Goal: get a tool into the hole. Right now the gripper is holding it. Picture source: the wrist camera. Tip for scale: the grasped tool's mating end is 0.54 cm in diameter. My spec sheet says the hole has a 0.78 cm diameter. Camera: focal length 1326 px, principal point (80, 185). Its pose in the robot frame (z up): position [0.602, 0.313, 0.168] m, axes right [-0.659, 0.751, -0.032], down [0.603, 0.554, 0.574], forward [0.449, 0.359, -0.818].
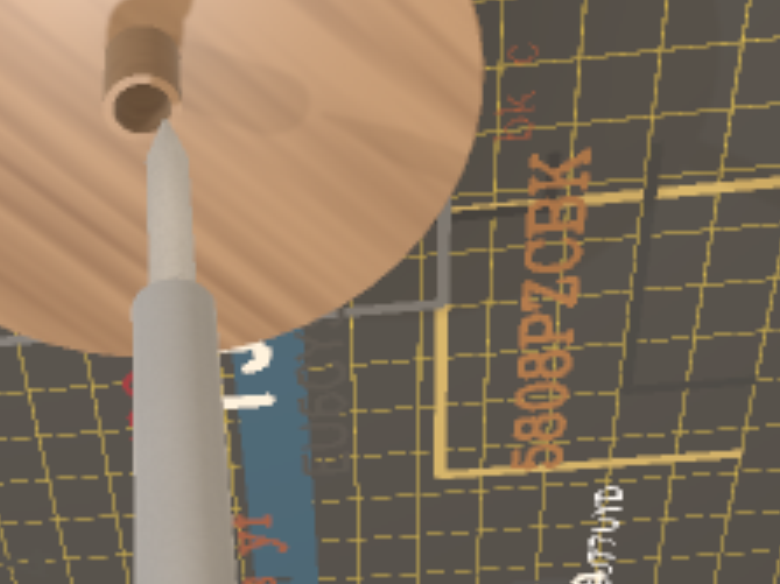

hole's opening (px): (142, 109)
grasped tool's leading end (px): (165, 121)
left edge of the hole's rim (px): (113, 109)
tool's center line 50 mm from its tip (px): (178, 421)
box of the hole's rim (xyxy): [113, 84, 171, 133]
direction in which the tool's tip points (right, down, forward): [0.02, -0.66, 0.75]
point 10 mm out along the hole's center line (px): (142, 150)
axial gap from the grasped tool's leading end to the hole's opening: 3.0 mm
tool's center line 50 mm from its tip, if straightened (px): (175, 385)
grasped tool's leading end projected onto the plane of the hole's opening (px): (165, 109)
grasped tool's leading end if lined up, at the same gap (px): (142, 121)

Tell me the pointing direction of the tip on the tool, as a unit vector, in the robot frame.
[-0.07, -0.08, -0.99]

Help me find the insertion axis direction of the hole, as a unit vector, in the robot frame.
[0.00, 0.00, -1.00]

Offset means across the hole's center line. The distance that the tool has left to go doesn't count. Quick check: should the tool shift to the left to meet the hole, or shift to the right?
It should shift to the left.

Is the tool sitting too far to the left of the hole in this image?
No

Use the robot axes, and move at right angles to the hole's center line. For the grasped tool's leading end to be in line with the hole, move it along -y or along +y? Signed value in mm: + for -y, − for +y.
2.2

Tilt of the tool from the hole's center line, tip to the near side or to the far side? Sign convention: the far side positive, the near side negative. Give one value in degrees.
-6

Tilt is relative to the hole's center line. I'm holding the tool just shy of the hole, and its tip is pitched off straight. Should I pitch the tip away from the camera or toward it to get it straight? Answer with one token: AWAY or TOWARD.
AWAY

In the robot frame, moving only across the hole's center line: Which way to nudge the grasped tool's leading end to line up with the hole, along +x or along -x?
+x

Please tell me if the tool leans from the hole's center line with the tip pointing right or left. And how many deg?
0 degrees

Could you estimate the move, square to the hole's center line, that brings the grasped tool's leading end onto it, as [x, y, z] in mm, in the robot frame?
[2.0, -2.2, 0.0]
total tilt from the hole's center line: 6 degrees
